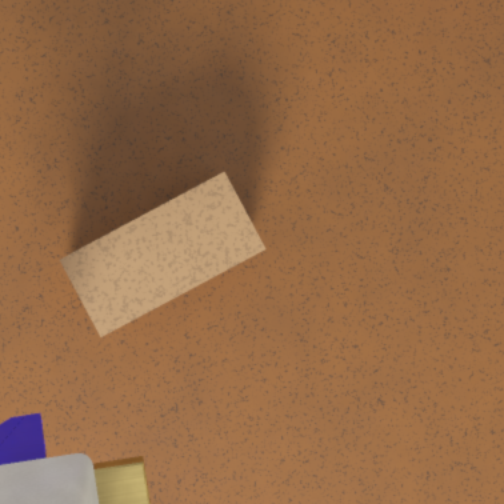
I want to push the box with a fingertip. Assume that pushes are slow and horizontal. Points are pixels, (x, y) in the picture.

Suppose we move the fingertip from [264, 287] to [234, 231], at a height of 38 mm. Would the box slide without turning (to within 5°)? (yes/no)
no

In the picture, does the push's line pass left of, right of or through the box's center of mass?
Right of it

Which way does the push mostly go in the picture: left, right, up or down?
up
